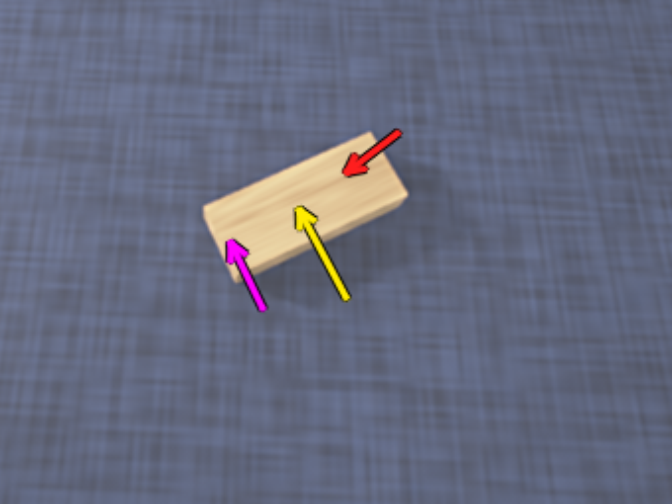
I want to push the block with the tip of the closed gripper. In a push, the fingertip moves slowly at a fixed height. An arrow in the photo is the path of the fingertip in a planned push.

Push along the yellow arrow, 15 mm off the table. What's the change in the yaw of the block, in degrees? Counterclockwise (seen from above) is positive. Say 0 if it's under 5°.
-22
